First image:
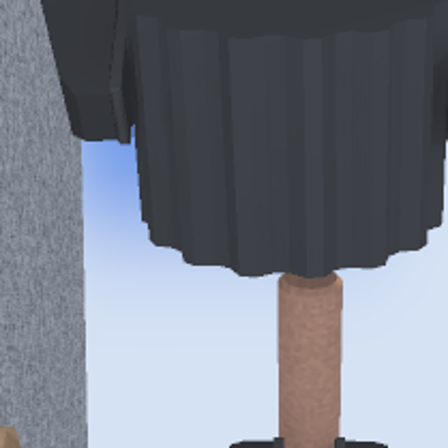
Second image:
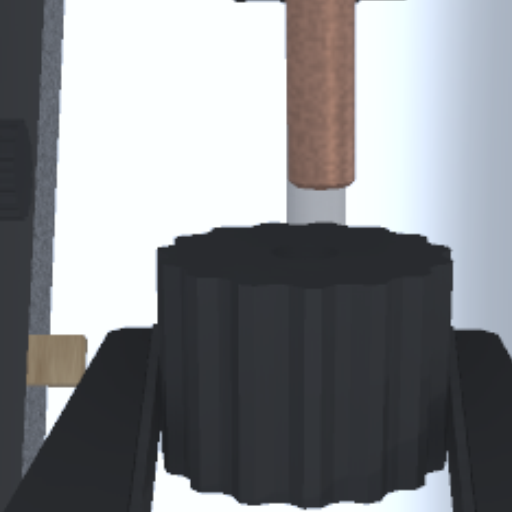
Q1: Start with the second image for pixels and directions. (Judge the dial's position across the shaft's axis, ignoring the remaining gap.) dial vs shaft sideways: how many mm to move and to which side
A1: 2 mm, right

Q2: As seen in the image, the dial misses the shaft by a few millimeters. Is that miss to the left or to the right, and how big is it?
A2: To the left, 2 mm
